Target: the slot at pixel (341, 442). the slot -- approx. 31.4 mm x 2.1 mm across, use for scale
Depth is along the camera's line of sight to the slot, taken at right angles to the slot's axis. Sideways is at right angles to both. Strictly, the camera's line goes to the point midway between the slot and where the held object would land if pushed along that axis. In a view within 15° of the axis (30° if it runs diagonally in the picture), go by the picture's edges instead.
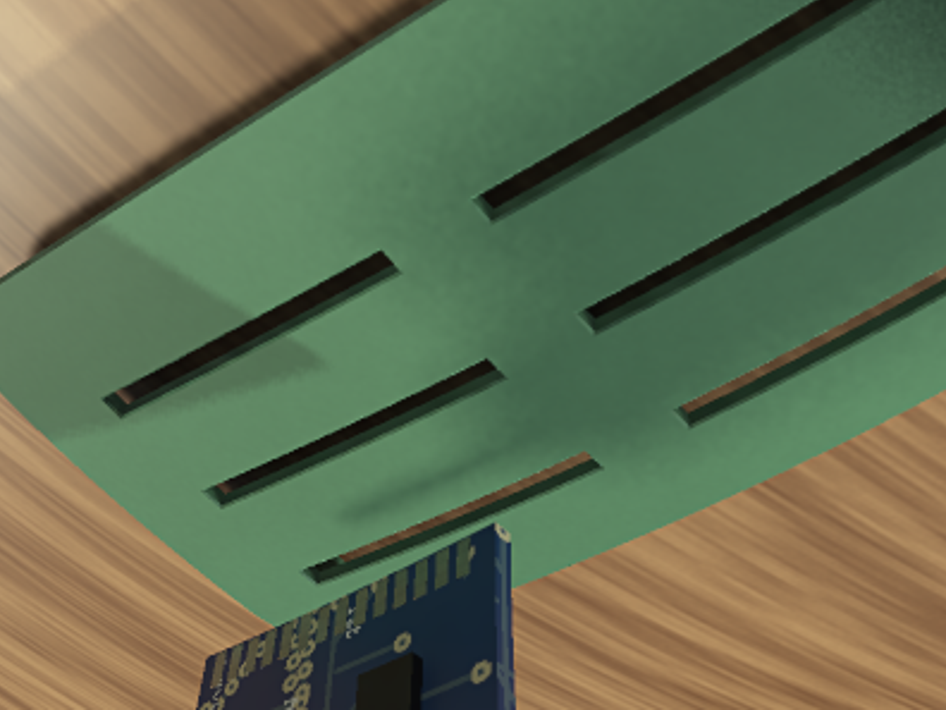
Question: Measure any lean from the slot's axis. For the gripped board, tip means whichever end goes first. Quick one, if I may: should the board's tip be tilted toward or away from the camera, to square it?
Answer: Toward
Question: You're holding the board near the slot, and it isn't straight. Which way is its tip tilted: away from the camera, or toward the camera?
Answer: away
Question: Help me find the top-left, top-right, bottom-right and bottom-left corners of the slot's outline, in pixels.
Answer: [203, 491], [486, 360], [504, 378], [221, 507]
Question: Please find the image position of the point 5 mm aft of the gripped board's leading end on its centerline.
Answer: [341, 651]
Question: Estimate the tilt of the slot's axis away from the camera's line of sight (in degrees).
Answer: 48°
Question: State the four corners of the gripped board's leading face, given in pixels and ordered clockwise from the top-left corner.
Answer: [206, 655], [495, 519], [510, 532], [221, 666]
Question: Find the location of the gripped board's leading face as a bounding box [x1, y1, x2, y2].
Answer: [206, 519, 510, 666]
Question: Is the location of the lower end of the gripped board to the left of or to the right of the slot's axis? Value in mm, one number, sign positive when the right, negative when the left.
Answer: 3.1
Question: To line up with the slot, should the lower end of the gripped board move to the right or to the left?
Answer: left
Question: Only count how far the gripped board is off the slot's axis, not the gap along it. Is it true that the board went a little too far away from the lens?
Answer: Yes
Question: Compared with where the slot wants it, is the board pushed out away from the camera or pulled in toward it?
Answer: Pushed out
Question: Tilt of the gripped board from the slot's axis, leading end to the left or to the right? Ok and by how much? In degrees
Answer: left, 3°
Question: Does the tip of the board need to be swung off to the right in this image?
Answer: Yes.
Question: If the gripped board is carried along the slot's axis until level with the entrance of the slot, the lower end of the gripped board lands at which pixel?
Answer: [366, 508]
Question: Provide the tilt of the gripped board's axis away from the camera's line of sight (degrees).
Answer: 50°
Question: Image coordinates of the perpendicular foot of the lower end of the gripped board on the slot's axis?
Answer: [317, 536]
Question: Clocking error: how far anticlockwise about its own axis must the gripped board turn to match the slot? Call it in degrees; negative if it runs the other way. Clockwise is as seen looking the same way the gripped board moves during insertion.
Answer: 0
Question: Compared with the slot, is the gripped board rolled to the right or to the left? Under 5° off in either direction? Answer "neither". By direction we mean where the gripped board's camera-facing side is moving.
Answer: neither
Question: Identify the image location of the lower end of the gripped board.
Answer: [347, 602]
